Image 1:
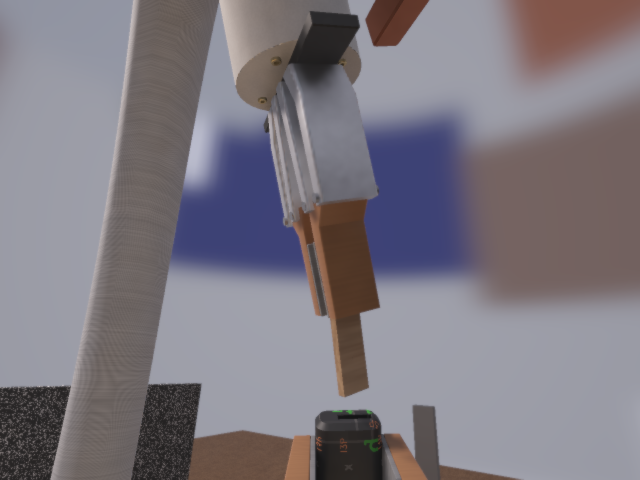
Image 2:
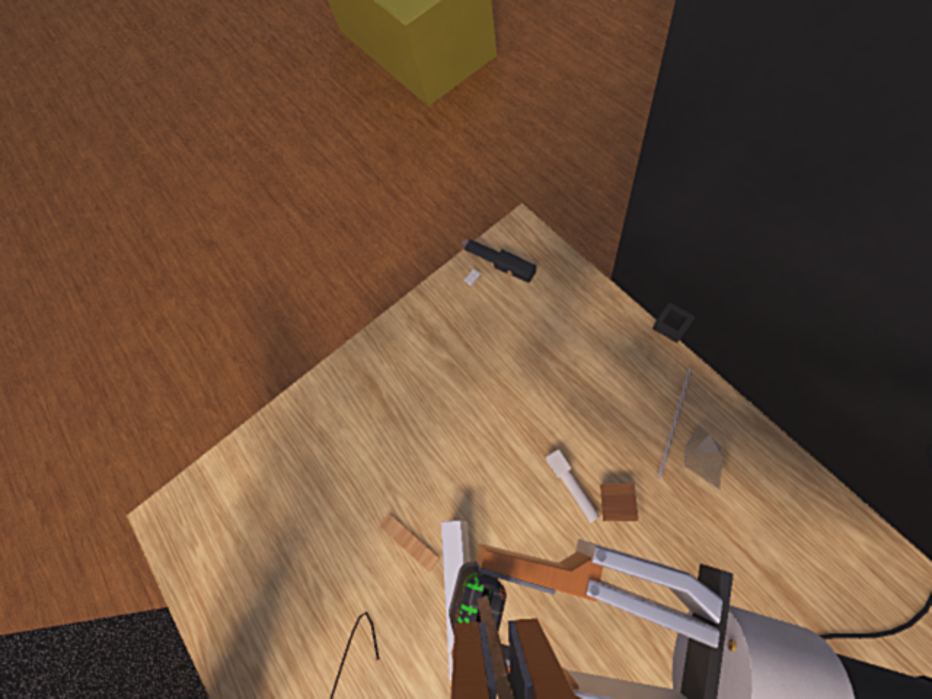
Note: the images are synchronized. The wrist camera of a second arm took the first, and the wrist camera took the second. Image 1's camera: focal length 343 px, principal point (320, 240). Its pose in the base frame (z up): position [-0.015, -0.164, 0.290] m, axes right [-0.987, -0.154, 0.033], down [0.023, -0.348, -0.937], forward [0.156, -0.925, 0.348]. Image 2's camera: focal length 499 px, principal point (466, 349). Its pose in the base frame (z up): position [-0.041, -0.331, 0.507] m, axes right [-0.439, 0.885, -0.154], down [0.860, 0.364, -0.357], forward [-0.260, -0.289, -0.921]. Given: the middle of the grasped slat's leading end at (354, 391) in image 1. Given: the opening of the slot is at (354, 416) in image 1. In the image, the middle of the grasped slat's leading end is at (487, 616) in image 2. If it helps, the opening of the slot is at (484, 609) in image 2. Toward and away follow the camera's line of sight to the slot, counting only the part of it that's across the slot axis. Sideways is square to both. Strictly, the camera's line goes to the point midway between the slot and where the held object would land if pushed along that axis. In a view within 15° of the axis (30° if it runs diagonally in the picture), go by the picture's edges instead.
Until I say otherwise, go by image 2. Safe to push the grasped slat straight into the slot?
Not yet. Swing the grasped slat's back end 5° right and 3° closer to the camera, pivoting on its tip. Turn it 34° clockwise, as seen from its back end. Then slide it straight in.
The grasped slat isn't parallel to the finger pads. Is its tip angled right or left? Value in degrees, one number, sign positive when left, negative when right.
0
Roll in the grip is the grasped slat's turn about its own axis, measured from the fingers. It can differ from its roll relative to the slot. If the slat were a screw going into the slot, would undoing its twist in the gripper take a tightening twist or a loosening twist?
It would take a tightening twist of 16 degrees.
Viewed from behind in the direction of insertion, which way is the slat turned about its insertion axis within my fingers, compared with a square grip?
Anticlockwise
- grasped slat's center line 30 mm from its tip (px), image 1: (346, 327)
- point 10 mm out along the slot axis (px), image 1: (354, 394)
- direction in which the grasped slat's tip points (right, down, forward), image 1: [0.11, 0.99, -0.10]
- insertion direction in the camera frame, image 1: [0.01, 1.00, -0.07]
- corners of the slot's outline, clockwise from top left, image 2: (483, 588), (494, 591), (484, 630), (474, 627)
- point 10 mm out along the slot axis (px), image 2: (487, 615)
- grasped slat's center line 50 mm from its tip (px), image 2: (501, 676)
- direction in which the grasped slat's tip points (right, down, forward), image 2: [-0.04, 0.15, 0.99]
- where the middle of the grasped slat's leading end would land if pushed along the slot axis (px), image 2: (484, 609)
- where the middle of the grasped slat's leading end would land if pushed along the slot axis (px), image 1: (354, 416)
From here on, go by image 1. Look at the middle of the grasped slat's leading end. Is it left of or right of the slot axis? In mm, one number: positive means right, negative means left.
-0.1
